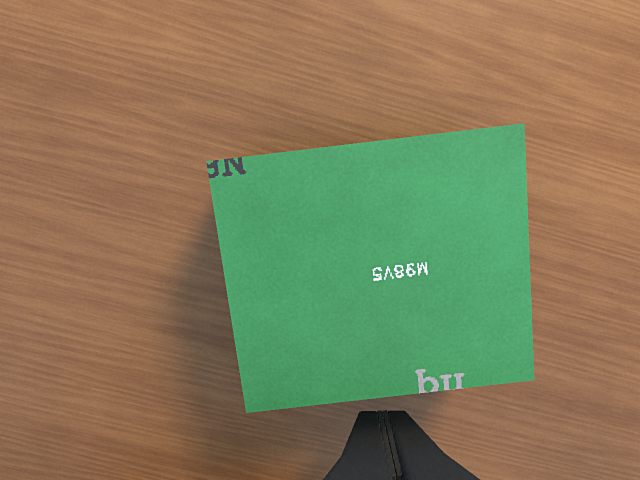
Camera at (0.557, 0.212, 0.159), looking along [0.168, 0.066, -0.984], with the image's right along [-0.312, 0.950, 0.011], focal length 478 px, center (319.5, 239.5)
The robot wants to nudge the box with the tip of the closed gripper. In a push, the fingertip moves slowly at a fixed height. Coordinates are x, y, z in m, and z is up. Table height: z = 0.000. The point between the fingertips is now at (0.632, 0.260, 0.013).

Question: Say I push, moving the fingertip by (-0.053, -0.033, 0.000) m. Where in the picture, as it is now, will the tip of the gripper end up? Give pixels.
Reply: (340, 235)

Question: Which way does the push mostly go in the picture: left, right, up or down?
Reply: up

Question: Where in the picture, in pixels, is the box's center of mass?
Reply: (368, 257)

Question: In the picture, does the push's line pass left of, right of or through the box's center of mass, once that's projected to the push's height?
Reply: Left of it

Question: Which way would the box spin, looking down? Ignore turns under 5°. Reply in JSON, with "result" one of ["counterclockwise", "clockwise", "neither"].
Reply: {"result": "clockwise"}

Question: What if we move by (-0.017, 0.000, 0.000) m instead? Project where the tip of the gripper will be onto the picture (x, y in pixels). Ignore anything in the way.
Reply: (398, 370)
